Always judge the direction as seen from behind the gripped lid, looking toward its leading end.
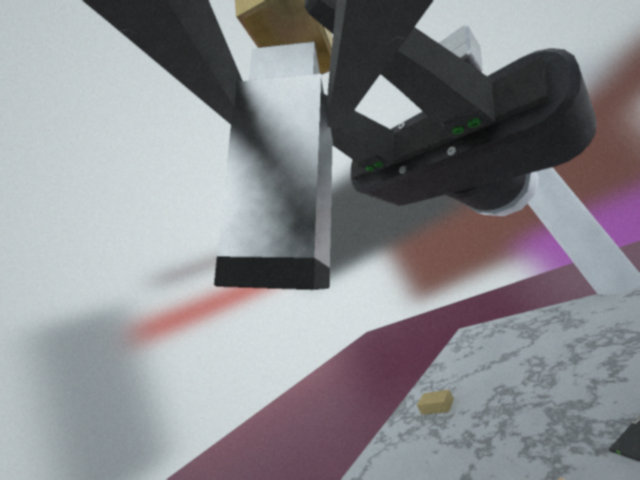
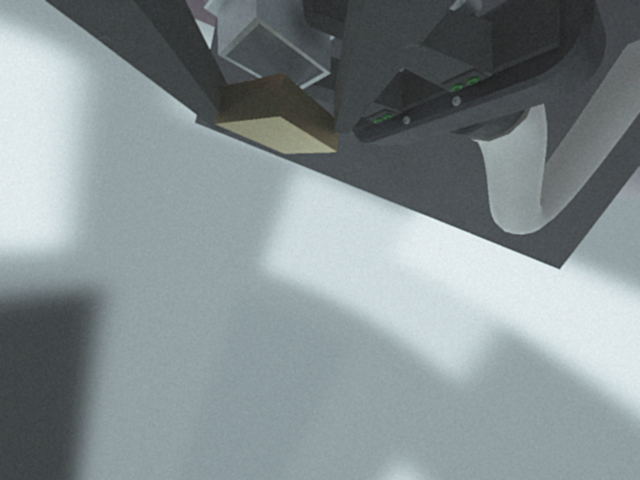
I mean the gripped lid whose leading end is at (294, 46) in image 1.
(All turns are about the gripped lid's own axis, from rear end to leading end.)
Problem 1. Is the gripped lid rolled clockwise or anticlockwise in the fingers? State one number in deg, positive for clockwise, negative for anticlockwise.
-31
